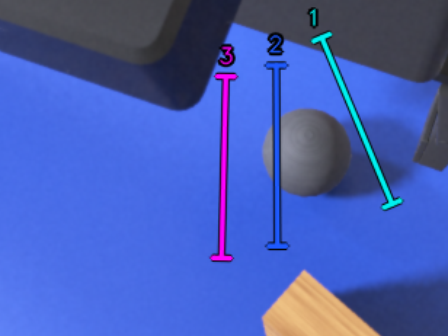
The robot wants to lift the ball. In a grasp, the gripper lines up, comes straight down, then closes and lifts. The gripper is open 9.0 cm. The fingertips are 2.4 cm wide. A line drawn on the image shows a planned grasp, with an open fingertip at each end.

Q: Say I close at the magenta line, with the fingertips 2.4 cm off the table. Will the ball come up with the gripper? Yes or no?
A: No
